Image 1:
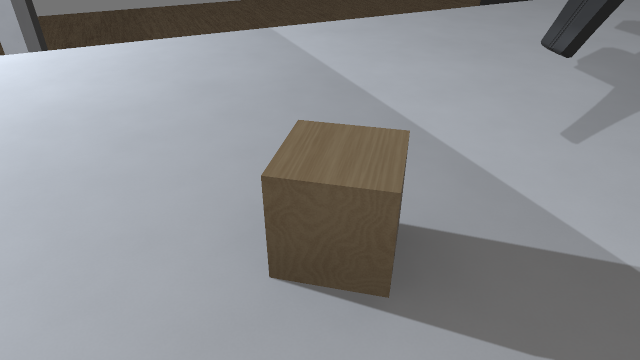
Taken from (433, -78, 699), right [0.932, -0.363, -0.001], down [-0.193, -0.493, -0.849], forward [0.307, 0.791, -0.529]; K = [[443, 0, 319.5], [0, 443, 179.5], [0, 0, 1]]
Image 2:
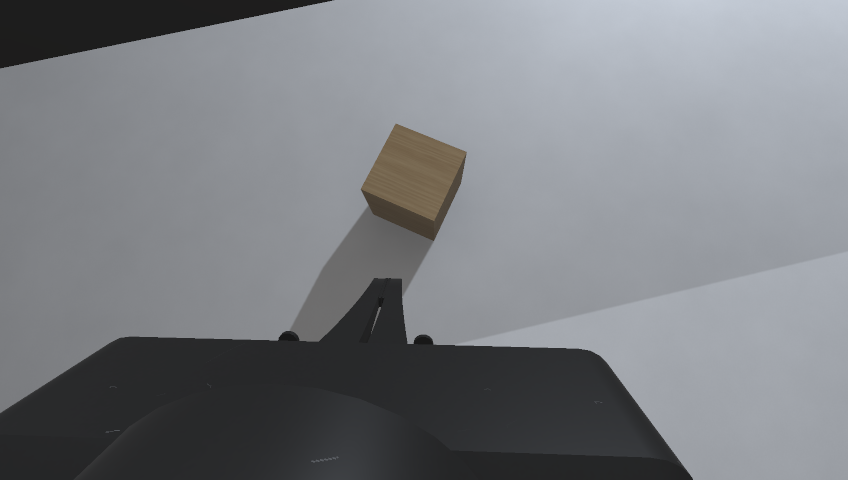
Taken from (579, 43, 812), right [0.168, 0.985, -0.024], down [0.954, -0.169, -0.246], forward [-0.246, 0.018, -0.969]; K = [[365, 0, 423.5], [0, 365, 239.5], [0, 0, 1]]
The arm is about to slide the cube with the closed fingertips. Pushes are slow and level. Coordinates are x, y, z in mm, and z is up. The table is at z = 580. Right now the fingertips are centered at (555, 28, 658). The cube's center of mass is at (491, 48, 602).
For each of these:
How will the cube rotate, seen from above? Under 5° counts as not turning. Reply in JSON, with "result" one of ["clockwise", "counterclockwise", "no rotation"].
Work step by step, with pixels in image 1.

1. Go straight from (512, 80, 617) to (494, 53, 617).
Center of mass: (340, 203)
Path: (357, 126) to (344, 162)
The line of the push goes through the center of mass.
That leaves almost no lever to turn it.
Answer: {"result": "no rotation"}
